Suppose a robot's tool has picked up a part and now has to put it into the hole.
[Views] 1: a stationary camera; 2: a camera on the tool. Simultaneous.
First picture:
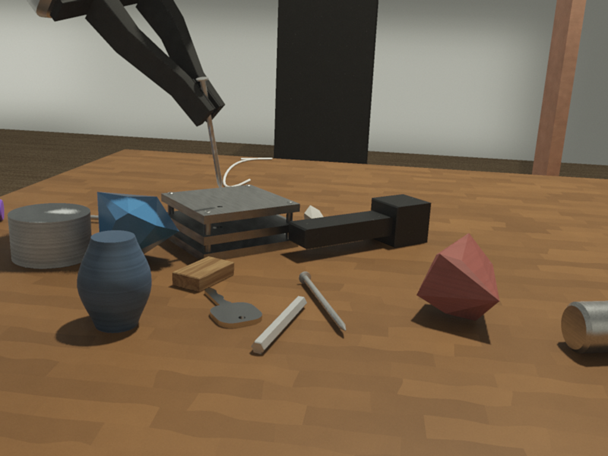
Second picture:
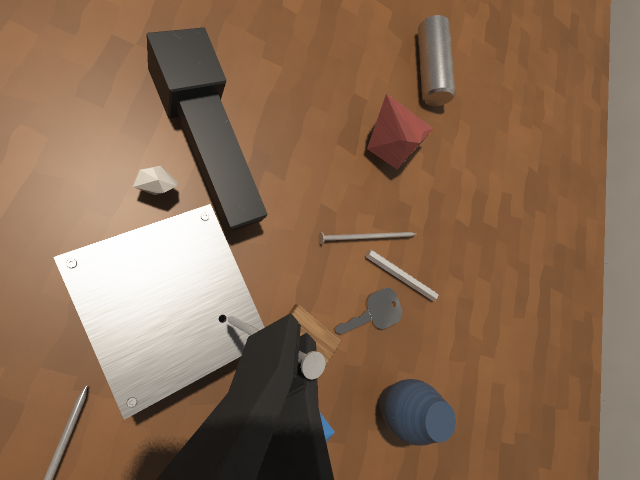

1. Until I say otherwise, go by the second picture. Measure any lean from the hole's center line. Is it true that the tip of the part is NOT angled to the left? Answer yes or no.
no
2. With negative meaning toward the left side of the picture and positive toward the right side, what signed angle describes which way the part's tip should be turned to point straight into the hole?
+9°
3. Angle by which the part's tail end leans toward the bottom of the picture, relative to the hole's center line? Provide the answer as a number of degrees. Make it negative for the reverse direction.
9
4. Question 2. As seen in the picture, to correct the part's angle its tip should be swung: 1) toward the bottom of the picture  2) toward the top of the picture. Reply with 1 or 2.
1
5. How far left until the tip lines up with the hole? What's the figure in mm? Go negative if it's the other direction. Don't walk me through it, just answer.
0.6
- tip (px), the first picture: (220, 190)
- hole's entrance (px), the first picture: (219, 206)
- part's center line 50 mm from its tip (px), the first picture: (209, 123)
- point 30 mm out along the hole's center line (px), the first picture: (220, 165)
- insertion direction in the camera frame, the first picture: [-0.04, 0.96, 0.27]
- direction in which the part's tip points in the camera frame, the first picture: [0.10, 0.89, 0.45]
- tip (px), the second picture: (227, 317)
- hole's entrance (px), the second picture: (222, 318)
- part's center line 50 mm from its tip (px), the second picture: (271, 341)
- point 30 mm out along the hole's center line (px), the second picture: (233, 319)
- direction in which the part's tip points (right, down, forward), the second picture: [-0.53, 0.01, 0.85]
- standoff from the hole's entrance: 12.3 mm
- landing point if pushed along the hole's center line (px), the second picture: (223, 317)
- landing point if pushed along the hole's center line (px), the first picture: (220, 206)
